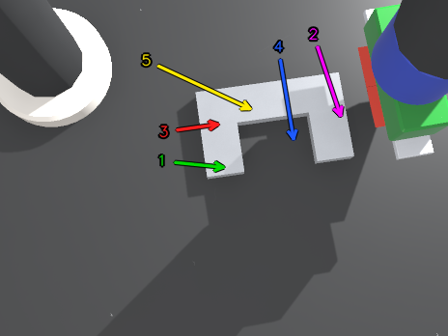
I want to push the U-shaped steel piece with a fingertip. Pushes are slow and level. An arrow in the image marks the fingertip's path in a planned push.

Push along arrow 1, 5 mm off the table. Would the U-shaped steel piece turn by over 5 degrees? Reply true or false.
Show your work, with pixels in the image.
The push goes from [175, 162] to [223, 167].
In the image, it goes mostly right.
The center of mass is at [272, 118].
The push's line passes below the center of mass.
Pushing right, below the center of mass, turns it counterclockwise.
Answer: true
